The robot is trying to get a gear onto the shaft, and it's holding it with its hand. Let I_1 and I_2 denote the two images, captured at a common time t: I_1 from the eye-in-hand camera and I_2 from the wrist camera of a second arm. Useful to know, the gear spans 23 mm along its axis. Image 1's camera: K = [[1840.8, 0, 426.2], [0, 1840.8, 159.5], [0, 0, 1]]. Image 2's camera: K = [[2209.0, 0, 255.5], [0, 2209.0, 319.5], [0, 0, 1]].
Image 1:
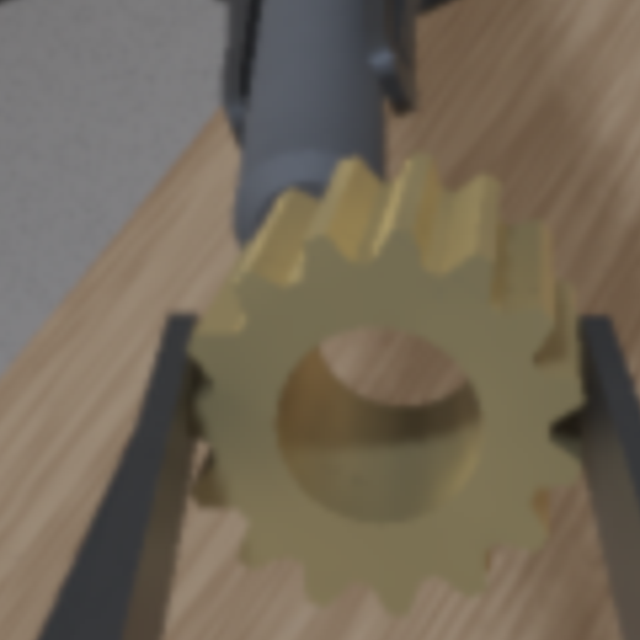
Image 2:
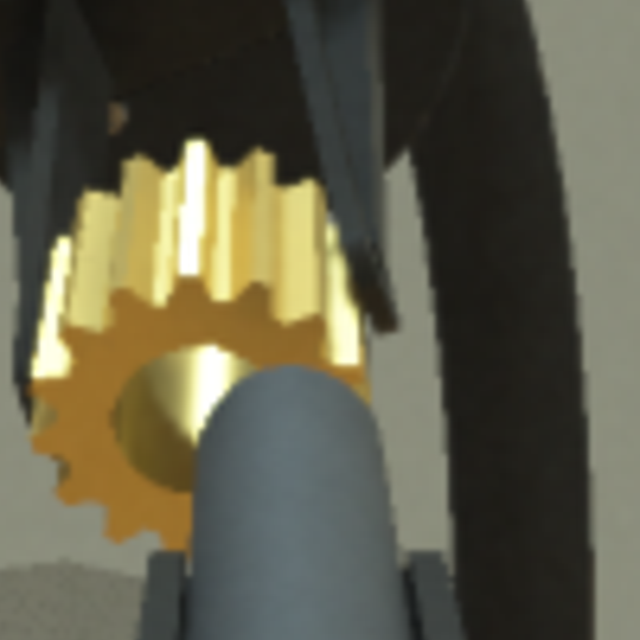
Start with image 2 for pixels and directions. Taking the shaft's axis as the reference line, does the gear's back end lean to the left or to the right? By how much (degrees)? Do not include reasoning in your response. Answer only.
0°
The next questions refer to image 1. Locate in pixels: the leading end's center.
(402, 322)
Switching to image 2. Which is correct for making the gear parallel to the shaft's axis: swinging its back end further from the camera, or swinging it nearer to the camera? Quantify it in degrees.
Further, 13°
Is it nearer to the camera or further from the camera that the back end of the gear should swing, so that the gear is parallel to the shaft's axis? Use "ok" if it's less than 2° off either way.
Further
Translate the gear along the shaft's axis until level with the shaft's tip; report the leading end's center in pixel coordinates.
(195, 489)
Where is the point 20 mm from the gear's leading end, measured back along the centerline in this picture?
(206, 300)
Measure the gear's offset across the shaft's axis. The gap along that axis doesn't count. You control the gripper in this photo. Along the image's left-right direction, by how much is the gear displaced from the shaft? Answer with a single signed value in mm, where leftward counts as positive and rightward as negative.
+6.9 mm
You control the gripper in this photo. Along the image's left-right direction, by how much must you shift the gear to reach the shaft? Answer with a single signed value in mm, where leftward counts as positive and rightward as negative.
-6.9 mm
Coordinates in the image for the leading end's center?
(199, 423)
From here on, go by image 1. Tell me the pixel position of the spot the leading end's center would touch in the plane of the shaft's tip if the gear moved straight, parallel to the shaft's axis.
(399, 239)
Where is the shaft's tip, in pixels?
(309, 231)
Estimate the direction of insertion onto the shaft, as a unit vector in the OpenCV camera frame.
[-0.03, -0.42, 0.91]
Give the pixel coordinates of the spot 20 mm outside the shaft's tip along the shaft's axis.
(302, 350)
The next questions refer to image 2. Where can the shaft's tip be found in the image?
(289, 444)
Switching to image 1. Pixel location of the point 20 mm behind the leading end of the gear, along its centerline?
(382, 410)
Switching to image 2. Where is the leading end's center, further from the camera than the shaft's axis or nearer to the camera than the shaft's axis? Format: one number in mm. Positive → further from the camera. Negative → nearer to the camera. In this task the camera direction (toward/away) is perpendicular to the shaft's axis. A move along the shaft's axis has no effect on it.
3.7
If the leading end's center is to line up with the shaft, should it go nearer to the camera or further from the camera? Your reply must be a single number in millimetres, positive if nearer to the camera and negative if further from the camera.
3.7
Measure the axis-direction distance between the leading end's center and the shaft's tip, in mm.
14.4 mm
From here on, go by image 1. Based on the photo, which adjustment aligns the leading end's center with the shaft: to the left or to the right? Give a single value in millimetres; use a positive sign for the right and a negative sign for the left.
-7.8
